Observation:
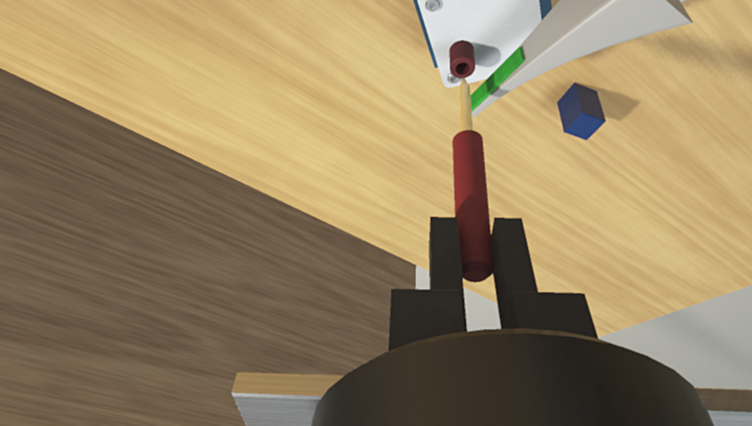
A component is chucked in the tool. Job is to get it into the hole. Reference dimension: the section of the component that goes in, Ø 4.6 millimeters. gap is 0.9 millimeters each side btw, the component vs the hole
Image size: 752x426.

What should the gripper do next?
It's lined up and straight, so slide it straight in.
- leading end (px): (463, 77)
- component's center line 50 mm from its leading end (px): (468, 164)
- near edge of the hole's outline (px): (462, 62)
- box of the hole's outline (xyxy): [455, 62, 469, 74]
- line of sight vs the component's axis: 38°
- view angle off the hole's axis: 37°
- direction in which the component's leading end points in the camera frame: [0.07, -0.79, 0.61]
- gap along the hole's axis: 0.0071 m
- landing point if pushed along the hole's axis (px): (463, 67)
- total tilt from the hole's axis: 0°
